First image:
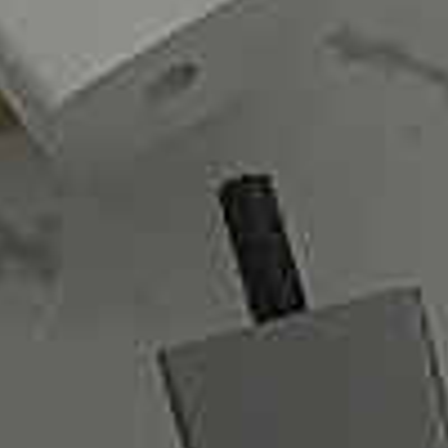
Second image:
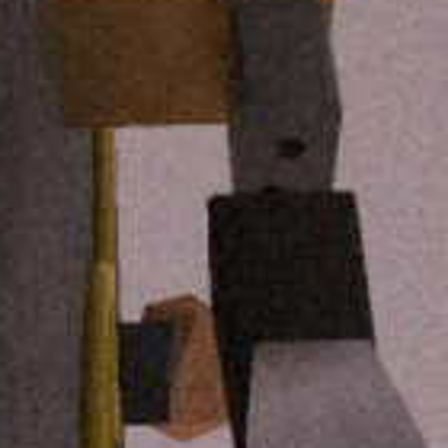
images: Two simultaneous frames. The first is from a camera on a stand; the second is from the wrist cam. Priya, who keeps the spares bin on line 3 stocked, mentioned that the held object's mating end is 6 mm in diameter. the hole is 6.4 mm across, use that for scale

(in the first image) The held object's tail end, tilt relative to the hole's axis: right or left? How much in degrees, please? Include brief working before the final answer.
Tip at (244,184)
20 mm back along its center line: (293,360)
If it were straight, that would be at (355,332)
The difference has a component of 66.4 px left
At about 10.02 px/mm, that's 66.4 / 10.02 = 6.6 mm
Its tail end leans asin(6.6 / 20) = 19° that way, so its tip points right
=> 19 degrees left
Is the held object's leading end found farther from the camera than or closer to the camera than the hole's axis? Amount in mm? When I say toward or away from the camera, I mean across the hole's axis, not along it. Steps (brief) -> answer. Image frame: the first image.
The first image: tip at (244,184), hole at (170,85)
The second image: tip at (272,198), hole at (288,148)
Let g be the gap along the axis, d the offset away from the first image's camera, and s the offset to the right in the first image
s ≈ -0.1 mm
In the first image it looks 12.7 mm out along the axis: 0.9 g + 0.43 d = 12.7
In the second image it looks -4.2 mm across the axis (right is positive): -1.0 d + 0.08 s = -4.2
Solving: g = 12.1 mm, d = 4.2 mm
=> 4.2 mm farther
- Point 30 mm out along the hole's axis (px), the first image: (336,306)
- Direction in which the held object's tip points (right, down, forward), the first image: [-0.26, -0.89, 0.37]
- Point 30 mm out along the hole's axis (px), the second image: (303,269)
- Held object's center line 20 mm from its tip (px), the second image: (281,254)
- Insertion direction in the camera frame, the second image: [-0.03, -0.87, 0.50]
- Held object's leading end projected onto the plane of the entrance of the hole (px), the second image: (267,152)
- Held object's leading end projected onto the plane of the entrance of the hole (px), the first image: (180,99)
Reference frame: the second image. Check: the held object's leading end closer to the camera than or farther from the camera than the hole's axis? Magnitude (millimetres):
0.3 mm farther
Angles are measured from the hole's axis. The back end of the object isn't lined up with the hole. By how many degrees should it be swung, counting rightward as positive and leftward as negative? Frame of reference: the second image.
-2°
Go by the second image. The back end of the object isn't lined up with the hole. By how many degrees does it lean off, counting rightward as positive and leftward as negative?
+2°
